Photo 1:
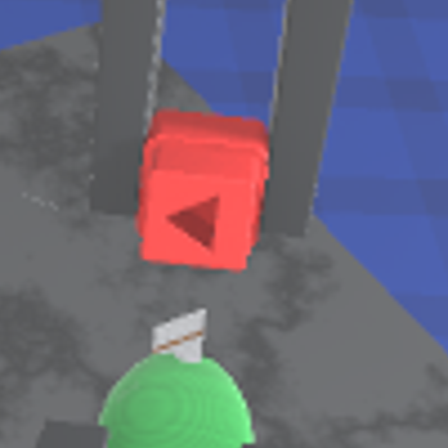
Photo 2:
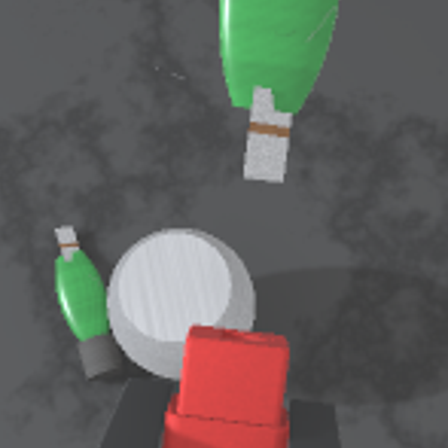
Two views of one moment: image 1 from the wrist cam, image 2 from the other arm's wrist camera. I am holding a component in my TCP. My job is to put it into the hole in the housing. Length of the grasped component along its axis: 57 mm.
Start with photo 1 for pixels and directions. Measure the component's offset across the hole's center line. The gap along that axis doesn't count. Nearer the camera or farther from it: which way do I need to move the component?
Nearer the camera.
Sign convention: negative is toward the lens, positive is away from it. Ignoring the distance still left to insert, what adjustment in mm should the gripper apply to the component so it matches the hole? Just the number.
-5.7
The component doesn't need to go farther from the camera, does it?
No, it doesn't.
